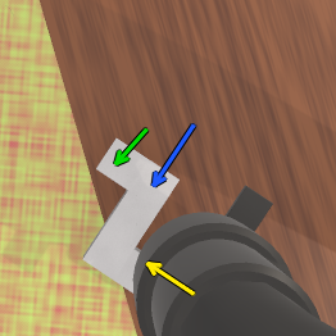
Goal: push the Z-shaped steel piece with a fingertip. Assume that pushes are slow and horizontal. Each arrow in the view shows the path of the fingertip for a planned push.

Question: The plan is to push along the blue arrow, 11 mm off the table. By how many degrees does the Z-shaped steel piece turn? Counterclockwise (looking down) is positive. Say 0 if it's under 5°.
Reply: 0
